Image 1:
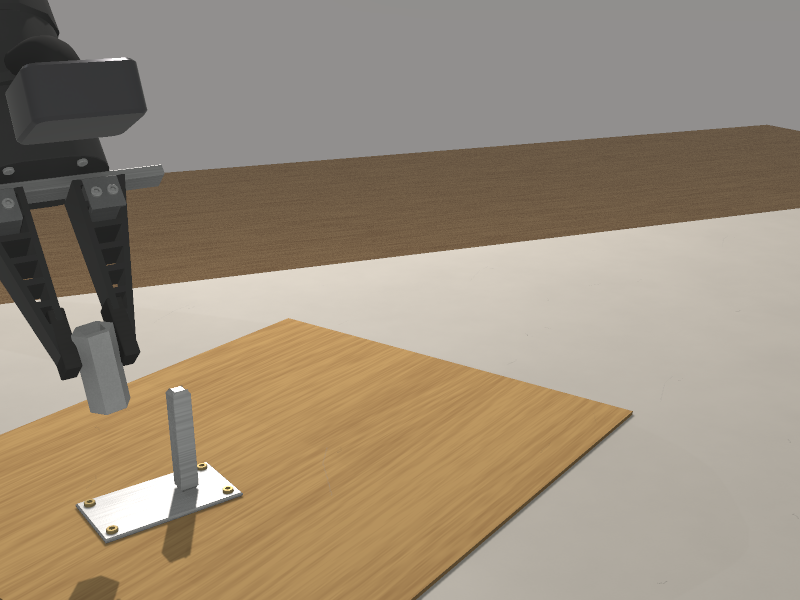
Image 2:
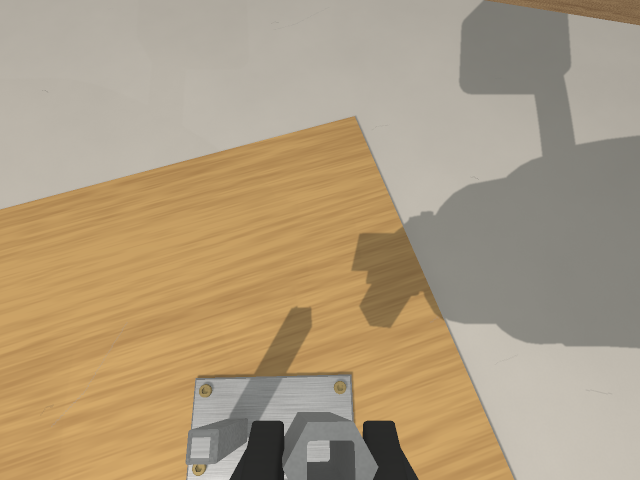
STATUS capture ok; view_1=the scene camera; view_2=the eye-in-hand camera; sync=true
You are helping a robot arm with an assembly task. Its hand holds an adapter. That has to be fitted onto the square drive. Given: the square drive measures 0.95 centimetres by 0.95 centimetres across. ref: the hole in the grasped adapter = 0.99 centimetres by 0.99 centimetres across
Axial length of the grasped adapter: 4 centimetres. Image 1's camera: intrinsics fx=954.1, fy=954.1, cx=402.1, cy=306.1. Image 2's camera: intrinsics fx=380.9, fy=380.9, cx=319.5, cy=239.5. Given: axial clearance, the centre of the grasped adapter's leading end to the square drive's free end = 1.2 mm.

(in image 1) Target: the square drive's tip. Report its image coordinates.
(177,389)

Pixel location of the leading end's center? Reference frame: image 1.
(110,405)

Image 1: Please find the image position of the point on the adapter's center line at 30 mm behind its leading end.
(96,348)

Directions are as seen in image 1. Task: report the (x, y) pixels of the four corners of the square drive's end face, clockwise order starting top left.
(167,388), (181,384), (188,389), (173,393)

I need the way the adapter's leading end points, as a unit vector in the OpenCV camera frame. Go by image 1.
[0.10, 0.92, 0.39]

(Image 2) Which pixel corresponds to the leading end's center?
(313,442)

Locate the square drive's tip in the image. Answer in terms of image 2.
(200,447)

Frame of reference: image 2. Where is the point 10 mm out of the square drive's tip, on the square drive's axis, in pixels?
(190,452)

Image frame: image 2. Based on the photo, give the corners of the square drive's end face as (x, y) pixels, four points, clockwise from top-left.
(188,433), (214,432), (212,461), (186,462)

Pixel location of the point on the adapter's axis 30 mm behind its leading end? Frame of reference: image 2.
(325,460)

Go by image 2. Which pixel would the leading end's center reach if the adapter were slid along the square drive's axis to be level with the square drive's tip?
(313,442)

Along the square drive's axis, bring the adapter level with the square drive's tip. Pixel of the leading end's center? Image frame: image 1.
(111,407)

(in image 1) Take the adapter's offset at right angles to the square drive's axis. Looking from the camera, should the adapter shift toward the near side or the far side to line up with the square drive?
Far side

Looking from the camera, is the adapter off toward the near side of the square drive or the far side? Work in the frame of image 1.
Near side

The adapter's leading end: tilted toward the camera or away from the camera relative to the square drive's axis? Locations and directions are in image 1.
Away

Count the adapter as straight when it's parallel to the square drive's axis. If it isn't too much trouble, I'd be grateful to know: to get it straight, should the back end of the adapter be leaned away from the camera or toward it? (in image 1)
Away

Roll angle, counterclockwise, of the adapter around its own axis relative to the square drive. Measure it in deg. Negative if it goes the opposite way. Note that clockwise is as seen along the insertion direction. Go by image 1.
-1.3

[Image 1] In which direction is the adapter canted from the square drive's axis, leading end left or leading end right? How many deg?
Right, 5.9°

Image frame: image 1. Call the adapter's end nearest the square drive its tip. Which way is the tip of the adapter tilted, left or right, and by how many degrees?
Right, 5.9 degrees
